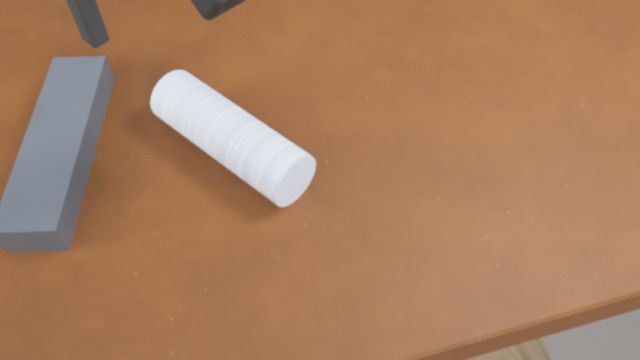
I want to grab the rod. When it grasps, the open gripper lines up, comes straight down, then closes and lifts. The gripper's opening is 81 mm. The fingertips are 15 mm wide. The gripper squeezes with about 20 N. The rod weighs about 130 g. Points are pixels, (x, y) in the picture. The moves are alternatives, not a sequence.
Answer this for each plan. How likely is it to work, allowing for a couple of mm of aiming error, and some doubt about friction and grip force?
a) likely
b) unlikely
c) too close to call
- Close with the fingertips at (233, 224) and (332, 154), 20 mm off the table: a
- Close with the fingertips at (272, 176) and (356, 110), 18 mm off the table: b
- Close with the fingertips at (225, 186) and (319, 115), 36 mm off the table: b
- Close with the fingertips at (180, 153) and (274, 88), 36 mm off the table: b
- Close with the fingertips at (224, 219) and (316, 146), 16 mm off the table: a
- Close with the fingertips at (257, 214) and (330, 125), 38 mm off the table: b
